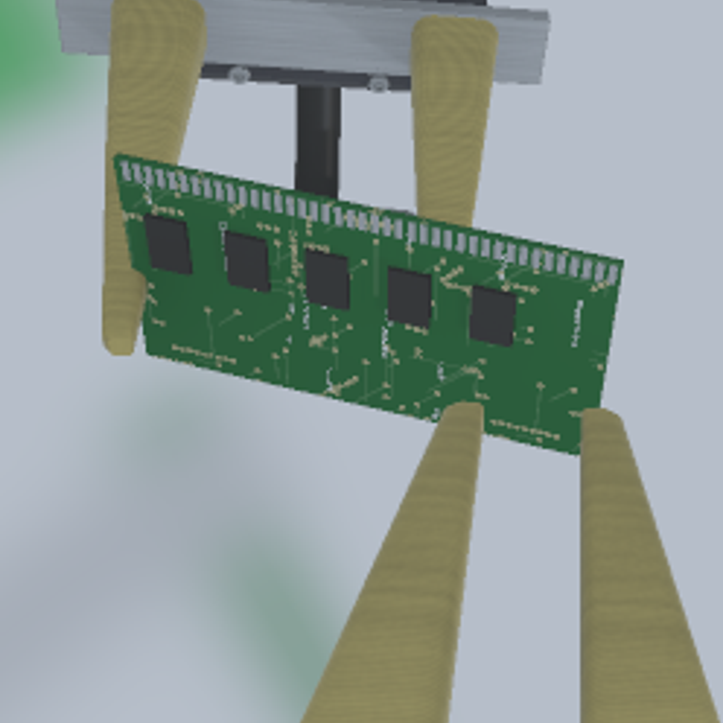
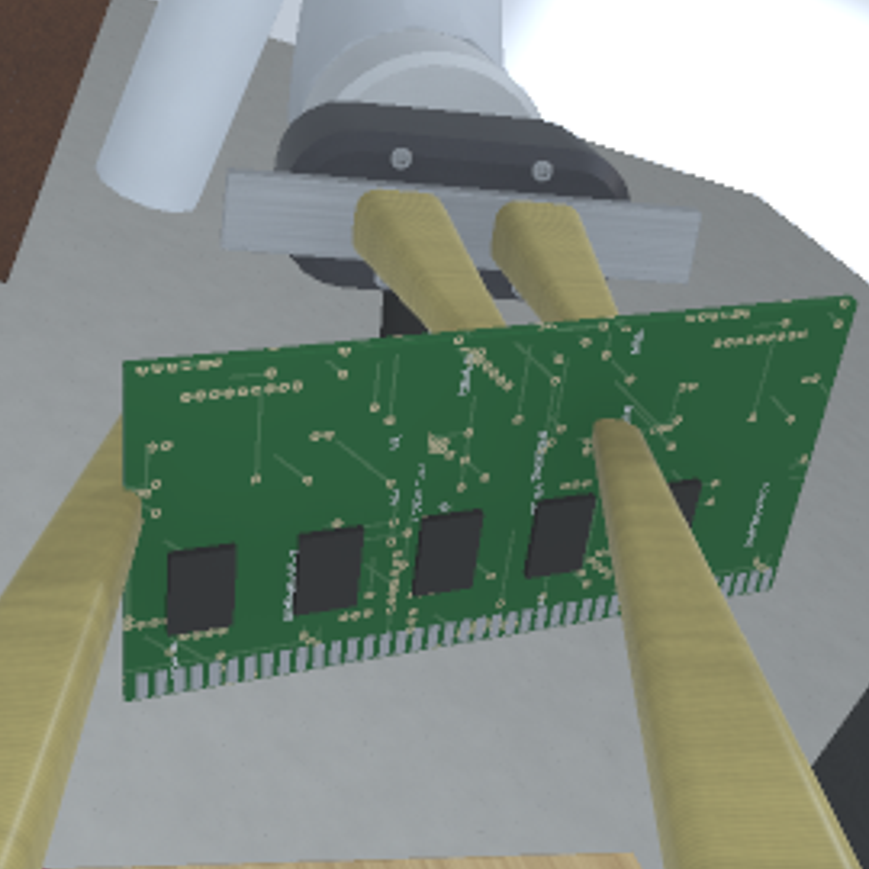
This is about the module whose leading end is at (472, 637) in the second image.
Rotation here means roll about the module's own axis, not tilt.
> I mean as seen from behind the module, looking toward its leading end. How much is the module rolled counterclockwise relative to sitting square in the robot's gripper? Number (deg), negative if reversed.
+19

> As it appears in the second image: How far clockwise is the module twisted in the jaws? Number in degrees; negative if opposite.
-19
